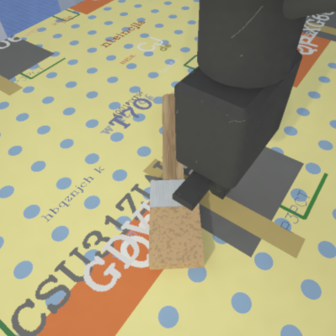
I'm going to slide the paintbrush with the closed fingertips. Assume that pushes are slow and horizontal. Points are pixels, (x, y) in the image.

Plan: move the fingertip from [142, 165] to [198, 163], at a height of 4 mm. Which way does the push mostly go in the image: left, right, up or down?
right

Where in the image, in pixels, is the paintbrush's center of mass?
[173, 178]

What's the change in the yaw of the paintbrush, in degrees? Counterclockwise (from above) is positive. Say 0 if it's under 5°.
-28
